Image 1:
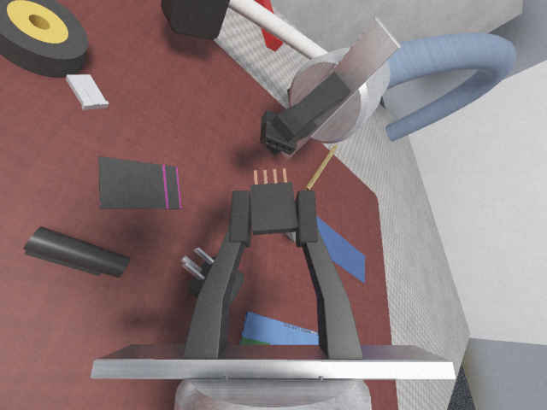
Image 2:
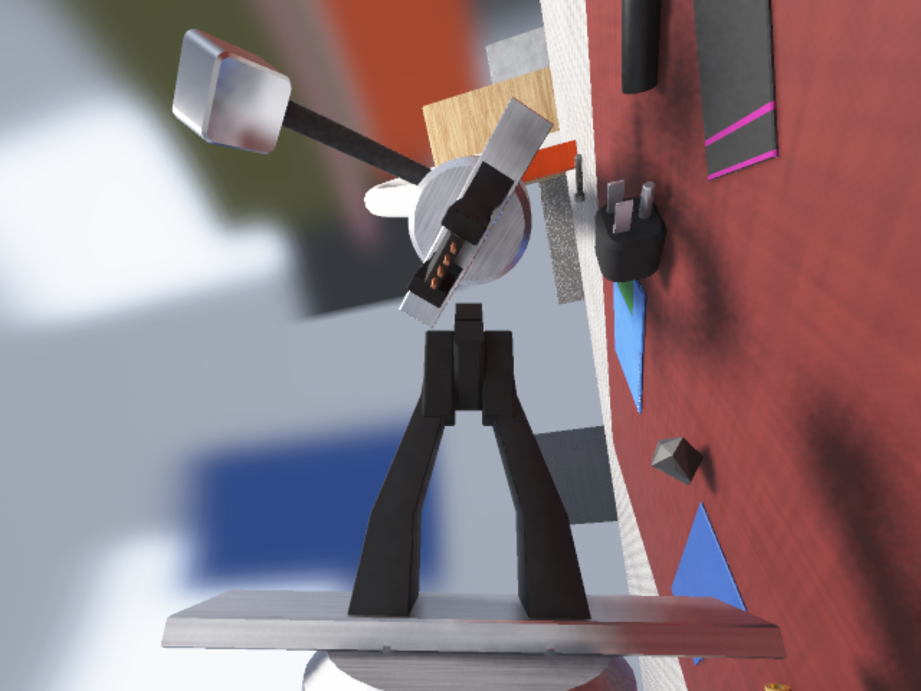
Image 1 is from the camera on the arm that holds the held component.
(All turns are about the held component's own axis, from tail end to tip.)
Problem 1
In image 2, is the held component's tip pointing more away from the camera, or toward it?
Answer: toward
